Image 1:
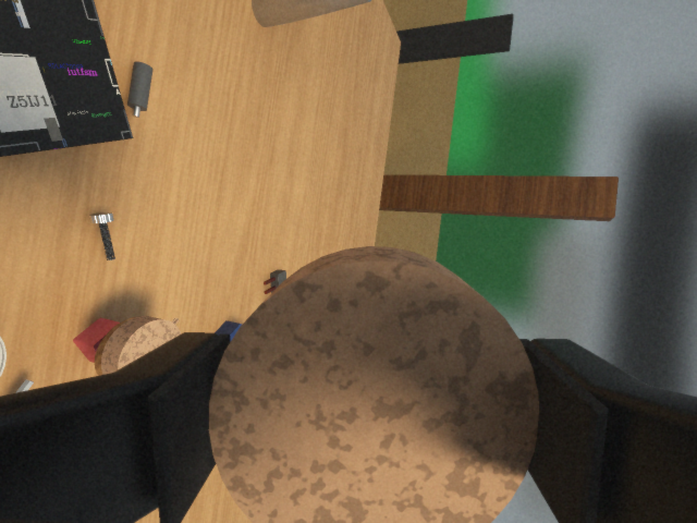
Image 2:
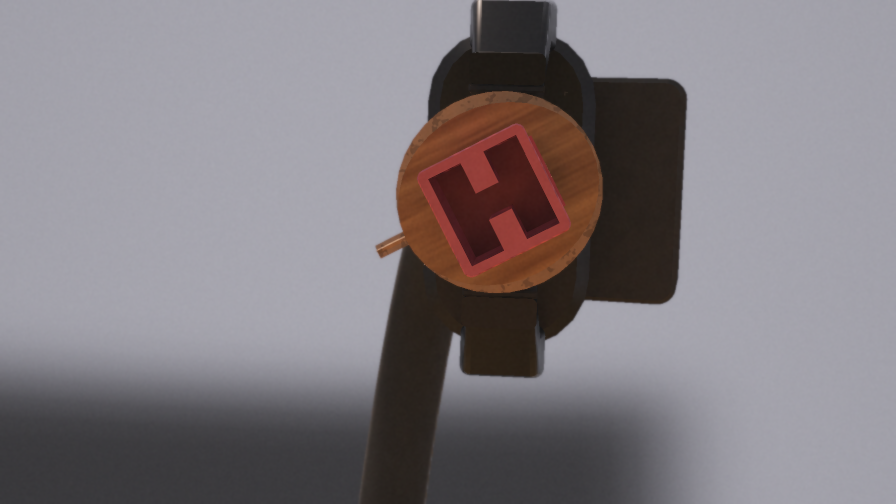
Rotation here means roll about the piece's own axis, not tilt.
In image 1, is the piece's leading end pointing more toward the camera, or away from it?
Away
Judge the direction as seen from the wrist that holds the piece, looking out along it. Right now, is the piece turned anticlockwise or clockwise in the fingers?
Clockwise
